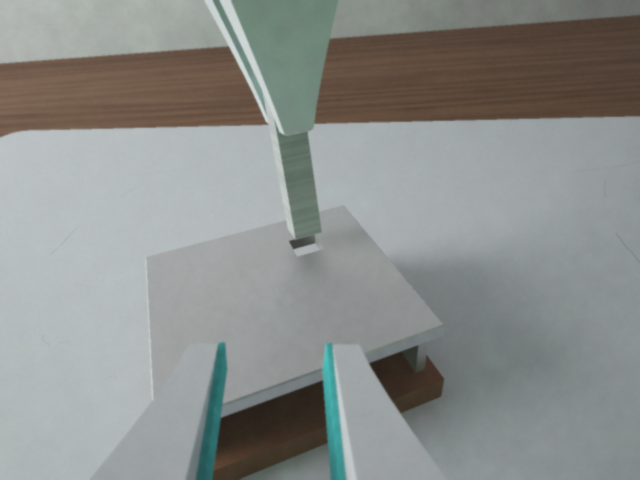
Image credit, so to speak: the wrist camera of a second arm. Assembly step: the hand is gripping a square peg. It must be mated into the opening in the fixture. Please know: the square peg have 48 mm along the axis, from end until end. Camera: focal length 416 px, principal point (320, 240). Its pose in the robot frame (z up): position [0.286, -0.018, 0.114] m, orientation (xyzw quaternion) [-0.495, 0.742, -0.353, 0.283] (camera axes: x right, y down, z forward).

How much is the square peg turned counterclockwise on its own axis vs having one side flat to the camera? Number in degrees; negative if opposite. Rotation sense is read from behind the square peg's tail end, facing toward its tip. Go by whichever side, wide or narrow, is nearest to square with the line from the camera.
13.7

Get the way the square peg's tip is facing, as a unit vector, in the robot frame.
[-0.15, 0.00, -0.99]

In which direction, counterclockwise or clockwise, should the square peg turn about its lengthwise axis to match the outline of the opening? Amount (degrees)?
0.0 degrees

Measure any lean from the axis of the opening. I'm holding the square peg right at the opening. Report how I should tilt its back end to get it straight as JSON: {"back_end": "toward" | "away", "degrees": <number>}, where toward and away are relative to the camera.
{"back_end": "toward", "degrees": 8.4}

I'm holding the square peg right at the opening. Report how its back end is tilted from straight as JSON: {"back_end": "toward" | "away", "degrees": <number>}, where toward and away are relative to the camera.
{"back_end": "away", "degrees": 8.4}

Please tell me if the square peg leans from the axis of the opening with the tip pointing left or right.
Right

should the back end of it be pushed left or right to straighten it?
right

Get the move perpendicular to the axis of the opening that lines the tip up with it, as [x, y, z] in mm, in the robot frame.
[-0.1, 0.0, 0.0]

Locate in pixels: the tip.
(304, 230)

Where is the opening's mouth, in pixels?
(306, 244)

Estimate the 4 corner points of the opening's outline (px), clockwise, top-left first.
(288, 240), (314, 233), (324, 248), (297, 256)

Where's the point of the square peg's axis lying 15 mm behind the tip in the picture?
(297, 187)

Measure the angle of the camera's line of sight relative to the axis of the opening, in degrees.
53.3

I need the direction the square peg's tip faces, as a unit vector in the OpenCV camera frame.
[0.13, 0.87, 0.47]

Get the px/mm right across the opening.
3.0

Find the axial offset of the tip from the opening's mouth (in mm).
5.7

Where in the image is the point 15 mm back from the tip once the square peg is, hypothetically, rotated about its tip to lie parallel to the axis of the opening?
(300, 190)

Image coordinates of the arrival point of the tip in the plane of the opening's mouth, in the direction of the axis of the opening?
(306, 244)
